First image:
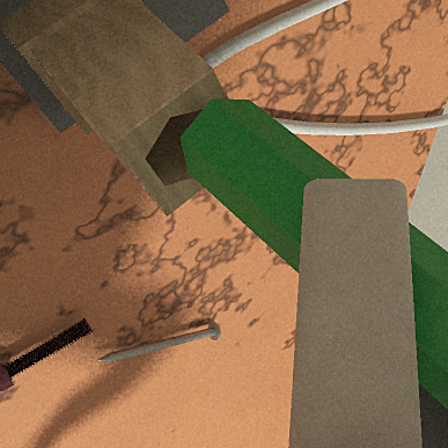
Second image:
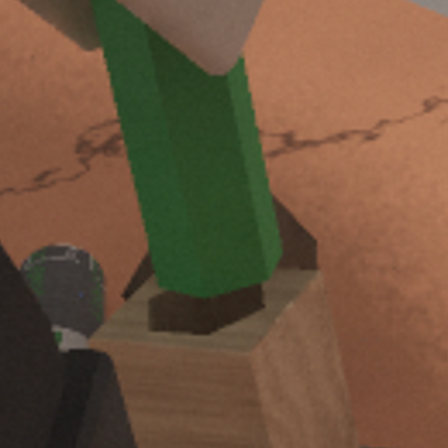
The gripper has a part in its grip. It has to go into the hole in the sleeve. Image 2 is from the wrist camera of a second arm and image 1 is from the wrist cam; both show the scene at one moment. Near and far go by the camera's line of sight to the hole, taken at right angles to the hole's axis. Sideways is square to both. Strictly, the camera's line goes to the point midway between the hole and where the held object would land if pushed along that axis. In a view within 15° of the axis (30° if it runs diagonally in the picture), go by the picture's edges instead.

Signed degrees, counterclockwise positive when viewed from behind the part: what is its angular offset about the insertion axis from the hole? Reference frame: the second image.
-15
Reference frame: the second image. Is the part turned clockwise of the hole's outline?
Yes.
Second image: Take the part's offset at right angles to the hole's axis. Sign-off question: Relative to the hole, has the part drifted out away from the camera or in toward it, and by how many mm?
Out away from the camera, 5.1 mm
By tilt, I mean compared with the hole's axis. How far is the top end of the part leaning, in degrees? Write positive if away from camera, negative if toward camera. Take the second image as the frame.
+4°
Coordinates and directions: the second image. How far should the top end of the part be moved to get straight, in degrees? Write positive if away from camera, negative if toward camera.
-4°
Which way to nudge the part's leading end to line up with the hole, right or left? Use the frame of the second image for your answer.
left
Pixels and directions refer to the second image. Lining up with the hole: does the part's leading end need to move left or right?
left
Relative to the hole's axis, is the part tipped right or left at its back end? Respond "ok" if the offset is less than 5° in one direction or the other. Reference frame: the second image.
ok
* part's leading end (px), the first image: (218,136)
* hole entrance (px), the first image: (189,146)
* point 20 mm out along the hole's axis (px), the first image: (240,200)
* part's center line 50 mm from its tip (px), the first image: (378,269)
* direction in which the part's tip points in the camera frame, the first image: [-0.67, -0.51, 0.54]
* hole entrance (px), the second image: (205,303)
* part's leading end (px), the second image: (221,270)
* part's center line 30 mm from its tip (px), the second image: (181,88)
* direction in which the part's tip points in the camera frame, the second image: [0.12, 0.85, 0.52]
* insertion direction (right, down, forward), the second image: [0.13, 0.81, 0.57]
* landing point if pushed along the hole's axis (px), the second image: (224,284)
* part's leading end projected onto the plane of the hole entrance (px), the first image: (212,129)
